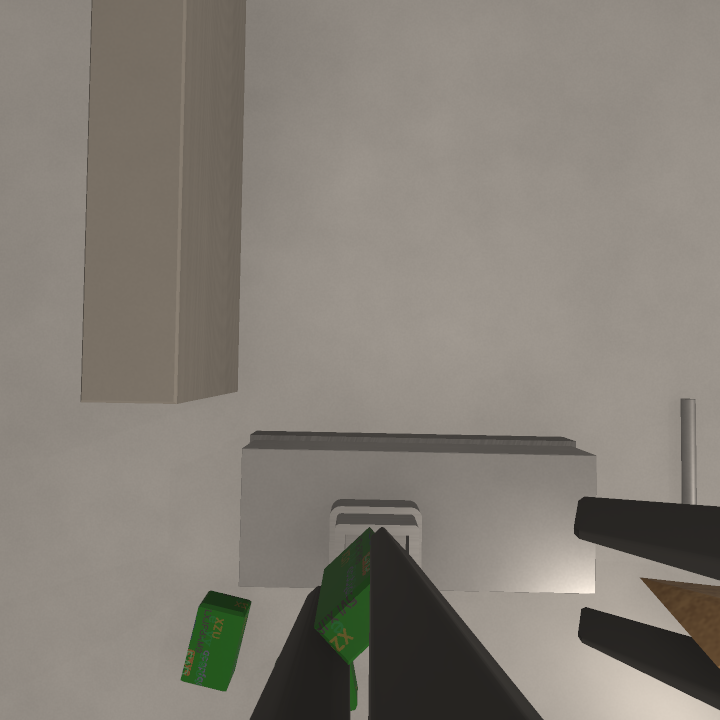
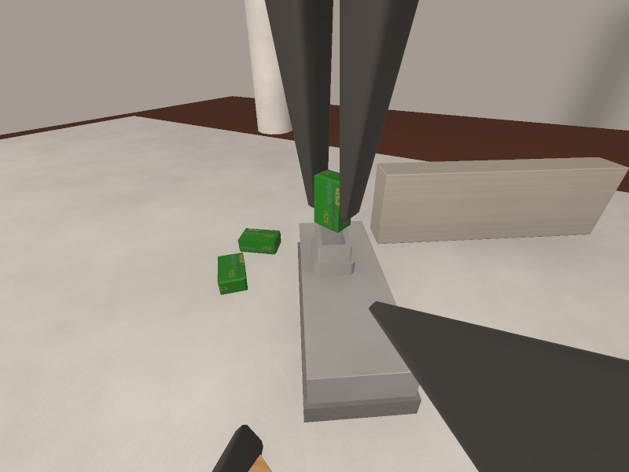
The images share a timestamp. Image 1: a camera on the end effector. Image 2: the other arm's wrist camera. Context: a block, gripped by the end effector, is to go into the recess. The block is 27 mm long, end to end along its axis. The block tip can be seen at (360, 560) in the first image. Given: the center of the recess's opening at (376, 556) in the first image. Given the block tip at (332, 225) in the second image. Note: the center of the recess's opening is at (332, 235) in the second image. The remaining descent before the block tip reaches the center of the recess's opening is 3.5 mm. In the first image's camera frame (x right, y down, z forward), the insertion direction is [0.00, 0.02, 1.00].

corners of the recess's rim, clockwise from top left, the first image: (344, 534), (409, 535), (408, 578), (344, 577)
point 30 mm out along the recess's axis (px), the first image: (382, 621)
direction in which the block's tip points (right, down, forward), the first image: [0.00, 0.02, 1.00]
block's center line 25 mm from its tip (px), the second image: (333, 179)
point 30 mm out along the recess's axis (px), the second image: (334, 180)
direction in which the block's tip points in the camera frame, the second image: [0.00, 0.85, 0.53]
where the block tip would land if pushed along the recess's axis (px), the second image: (332, 230)
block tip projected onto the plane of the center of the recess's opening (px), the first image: (360, 555)
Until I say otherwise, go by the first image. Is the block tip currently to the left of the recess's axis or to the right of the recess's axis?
left
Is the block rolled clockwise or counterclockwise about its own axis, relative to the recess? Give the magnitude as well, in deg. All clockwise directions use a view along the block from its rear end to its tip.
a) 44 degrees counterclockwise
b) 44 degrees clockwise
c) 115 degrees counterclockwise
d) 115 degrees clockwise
a
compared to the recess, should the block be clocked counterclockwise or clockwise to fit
clockwise
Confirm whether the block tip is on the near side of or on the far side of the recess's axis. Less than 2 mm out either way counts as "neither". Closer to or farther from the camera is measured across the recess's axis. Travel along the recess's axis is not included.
neither
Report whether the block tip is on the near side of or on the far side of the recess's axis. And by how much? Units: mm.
near side, 1 mm
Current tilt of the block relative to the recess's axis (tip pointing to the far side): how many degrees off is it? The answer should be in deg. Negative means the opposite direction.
0
